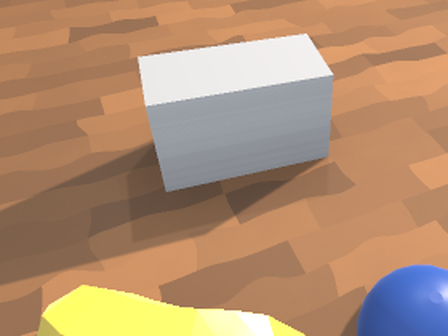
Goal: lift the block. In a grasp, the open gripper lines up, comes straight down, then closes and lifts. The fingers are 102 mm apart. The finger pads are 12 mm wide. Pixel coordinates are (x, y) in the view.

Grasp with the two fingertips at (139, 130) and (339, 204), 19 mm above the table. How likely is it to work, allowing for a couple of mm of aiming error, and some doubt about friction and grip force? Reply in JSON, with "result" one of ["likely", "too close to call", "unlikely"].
{"result": "unlikely"}
